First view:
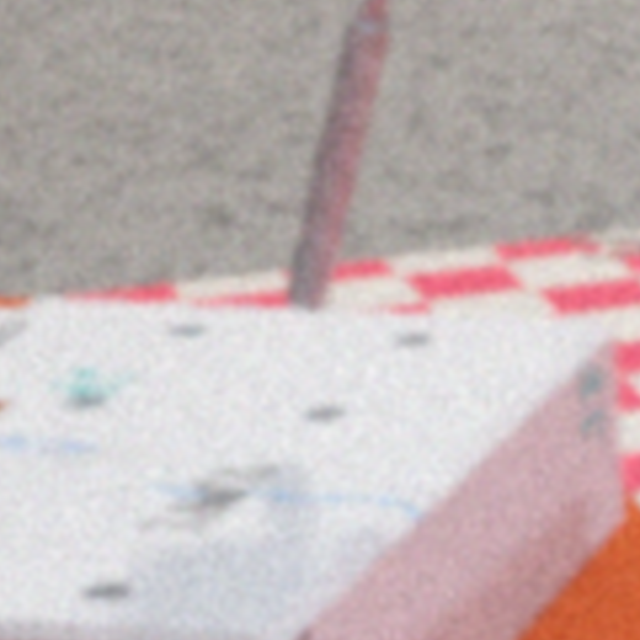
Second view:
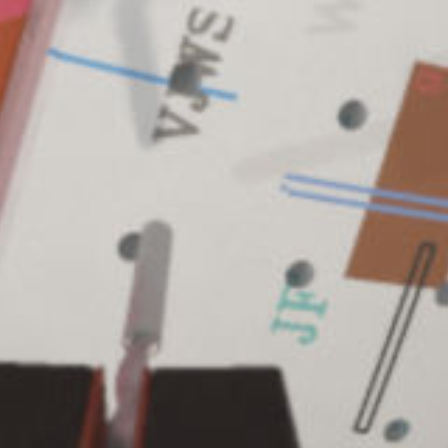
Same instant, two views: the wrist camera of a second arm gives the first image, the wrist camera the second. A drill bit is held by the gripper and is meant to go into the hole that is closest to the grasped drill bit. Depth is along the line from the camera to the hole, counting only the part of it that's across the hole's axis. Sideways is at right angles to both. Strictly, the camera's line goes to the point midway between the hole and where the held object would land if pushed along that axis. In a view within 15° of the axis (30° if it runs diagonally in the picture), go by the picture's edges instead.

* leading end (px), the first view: (303, 307)
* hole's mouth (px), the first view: (323, 413)
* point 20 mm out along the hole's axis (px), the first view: (305, 178)
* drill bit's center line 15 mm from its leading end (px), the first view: (345, 130)
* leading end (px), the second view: (157, 233)
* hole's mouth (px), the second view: (133, 247)
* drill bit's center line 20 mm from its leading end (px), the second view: (144, 323)
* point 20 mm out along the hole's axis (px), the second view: (176, 326)
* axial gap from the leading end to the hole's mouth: 11.0 mm
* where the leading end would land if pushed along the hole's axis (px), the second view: (134, 195)
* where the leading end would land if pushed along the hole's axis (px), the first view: (314, 438)
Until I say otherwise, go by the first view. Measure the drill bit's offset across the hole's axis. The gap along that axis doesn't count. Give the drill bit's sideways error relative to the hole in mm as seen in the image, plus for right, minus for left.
-0.9 mm
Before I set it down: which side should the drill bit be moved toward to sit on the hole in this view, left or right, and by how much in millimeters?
Right, 0.9 millimeters
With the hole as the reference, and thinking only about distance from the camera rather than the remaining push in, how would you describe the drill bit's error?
Closer to the camera than the target
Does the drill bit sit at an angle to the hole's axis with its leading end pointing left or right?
left
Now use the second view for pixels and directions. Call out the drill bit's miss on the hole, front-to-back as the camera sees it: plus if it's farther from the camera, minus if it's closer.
-5.9 mm
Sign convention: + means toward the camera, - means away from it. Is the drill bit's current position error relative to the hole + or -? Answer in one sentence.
The error is +.
